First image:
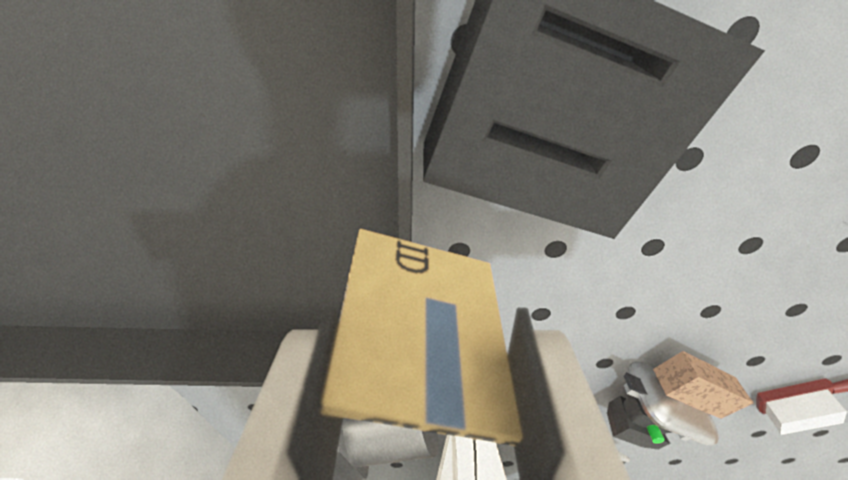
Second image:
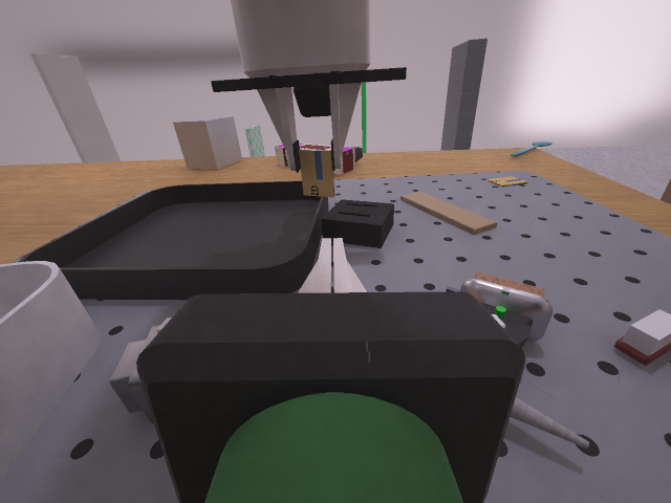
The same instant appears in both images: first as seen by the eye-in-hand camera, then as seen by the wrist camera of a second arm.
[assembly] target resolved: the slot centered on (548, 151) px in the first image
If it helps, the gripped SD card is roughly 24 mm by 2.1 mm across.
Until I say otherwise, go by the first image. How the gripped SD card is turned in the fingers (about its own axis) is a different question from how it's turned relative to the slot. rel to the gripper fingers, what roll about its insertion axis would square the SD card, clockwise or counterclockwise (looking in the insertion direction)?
counterclockwise

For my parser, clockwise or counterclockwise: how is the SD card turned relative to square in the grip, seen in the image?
clockwise

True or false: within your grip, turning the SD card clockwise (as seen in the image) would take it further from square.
True

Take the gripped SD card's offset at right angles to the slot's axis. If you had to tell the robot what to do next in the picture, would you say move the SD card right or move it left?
I'd say move it right.

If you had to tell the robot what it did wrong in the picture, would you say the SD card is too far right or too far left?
I'd say it's too far left.

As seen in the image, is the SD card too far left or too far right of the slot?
Too far left

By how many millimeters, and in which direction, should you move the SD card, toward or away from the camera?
2.4 mm toward the camera

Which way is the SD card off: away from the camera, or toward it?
away
